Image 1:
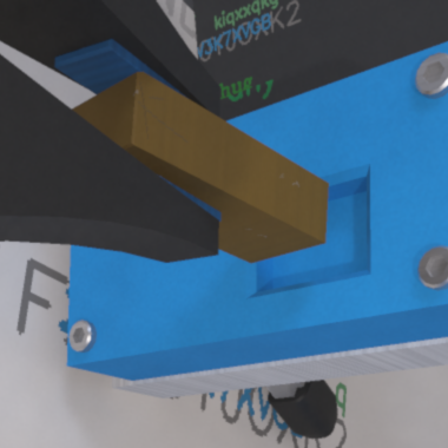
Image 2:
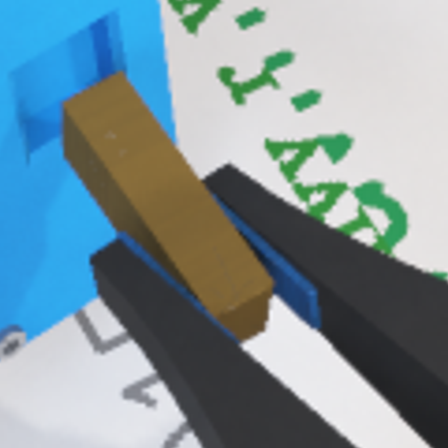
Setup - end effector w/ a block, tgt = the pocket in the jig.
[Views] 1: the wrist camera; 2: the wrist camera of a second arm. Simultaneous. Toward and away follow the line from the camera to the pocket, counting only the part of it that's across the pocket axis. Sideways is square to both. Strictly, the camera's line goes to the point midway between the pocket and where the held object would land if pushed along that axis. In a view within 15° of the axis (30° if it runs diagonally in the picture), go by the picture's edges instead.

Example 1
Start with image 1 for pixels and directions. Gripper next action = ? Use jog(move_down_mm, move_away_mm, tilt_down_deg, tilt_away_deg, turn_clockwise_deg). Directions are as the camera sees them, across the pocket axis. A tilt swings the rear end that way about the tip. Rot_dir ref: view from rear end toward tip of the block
jog(0.0, 0.0, -2, -8, -1)
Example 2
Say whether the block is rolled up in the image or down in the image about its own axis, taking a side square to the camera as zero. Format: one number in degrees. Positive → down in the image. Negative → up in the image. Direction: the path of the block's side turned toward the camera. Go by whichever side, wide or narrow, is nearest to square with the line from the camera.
-32
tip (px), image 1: (289, 225)
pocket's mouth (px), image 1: (305, 234)
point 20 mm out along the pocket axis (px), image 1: (236, 194)
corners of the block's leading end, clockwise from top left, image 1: (255, 208), (329, 183), (326, 243), (252, 264)
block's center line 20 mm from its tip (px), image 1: (203, 181)
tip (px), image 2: (90, 112)
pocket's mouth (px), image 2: (72, 90)
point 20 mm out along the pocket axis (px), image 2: (151, 182)
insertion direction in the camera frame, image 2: [-0.63, -0.67, 0.38]
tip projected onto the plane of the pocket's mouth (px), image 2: (71, 90)
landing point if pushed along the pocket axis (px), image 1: (304, 234)
